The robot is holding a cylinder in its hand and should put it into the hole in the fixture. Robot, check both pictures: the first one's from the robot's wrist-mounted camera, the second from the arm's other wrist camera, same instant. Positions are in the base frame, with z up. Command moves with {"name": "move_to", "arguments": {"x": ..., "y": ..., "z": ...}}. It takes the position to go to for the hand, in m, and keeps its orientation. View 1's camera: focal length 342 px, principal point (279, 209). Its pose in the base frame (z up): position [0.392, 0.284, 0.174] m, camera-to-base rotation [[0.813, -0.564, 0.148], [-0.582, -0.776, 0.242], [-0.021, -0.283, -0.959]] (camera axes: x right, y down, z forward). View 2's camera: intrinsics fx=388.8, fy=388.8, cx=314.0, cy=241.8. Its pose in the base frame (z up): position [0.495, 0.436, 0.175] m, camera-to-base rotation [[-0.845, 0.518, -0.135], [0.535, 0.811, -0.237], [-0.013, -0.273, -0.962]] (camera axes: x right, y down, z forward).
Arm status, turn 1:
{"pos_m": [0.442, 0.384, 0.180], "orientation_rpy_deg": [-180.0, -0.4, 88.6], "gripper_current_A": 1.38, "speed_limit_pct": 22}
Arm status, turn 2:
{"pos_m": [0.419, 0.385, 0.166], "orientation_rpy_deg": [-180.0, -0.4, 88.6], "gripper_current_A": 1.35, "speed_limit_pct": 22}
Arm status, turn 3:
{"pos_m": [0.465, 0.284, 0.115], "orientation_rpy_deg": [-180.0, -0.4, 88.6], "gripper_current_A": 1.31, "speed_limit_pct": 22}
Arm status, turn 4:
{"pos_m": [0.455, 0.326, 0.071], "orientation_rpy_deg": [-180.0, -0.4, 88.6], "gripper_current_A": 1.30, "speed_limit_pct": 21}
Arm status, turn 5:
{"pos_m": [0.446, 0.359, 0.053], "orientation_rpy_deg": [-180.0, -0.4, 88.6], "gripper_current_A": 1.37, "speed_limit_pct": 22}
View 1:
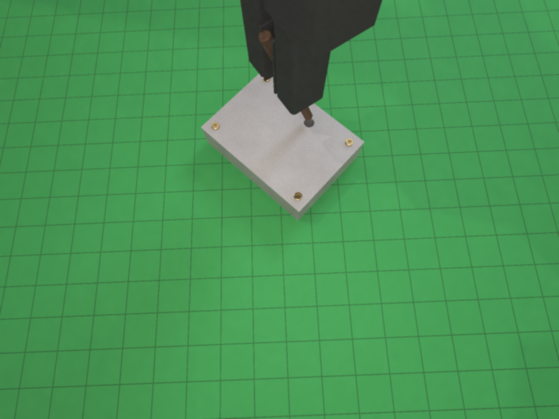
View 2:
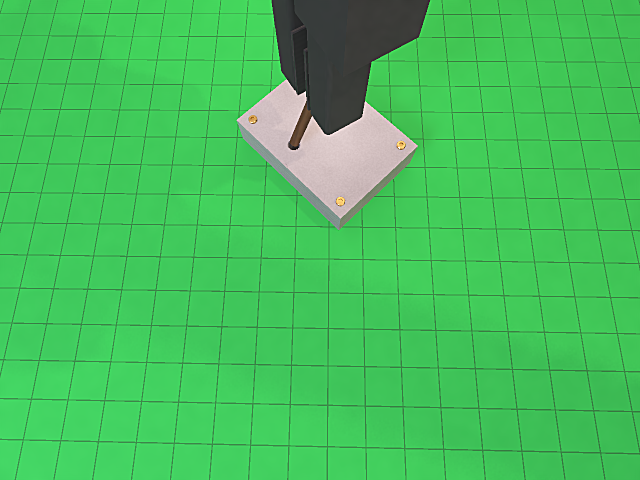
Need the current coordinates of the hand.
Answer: [0.446, 0.359, 0.053]
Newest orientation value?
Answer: [-180.0, -0.4, 88.6]
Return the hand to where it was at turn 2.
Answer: {"name": "move_to", "arguments": {"x": 0.419, "y": 0.385, "z": 0.166}}
